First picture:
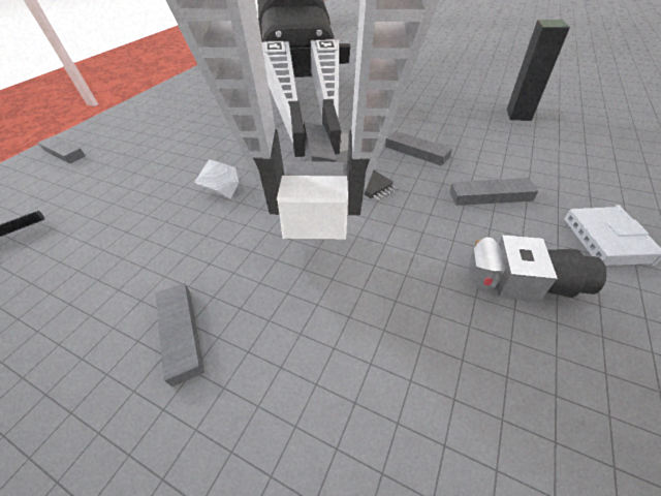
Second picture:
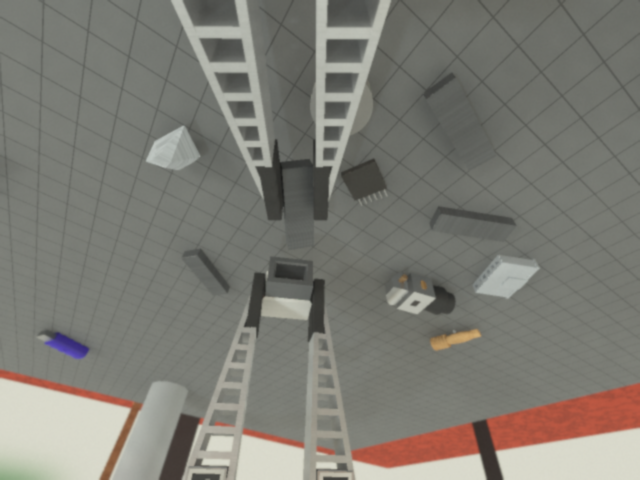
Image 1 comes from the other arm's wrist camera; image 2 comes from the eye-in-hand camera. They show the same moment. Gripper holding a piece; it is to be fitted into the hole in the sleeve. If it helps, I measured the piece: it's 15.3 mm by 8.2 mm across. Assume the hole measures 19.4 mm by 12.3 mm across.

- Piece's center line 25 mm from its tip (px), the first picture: (317,145)
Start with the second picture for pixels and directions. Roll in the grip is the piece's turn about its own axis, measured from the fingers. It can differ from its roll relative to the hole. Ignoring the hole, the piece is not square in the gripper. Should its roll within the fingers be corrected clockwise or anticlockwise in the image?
Clockwise
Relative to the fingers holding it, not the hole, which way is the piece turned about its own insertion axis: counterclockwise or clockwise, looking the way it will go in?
Counterclockwise
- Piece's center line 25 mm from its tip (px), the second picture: (298,209)
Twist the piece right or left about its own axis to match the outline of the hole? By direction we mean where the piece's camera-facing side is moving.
Left
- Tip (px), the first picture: (322,163)
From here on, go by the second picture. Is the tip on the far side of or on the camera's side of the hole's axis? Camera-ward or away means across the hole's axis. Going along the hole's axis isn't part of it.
Far side
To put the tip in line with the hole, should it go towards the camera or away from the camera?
Towards
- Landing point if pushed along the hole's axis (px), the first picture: (321,183)
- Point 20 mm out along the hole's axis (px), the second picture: (294,248)
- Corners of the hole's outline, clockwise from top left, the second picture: (276,262), (306,265), (305,279), (275,276)
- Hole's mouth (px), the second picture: (291,270)
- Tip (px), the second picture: (299,244)
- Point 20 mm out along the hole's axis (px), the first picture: (318,161)
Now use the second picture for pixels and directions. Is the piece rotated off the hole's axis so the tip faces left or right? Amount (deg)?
9° right
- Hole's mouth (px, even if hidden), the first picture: (316,179)
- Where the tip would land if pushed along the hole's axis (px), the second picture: (295,268)
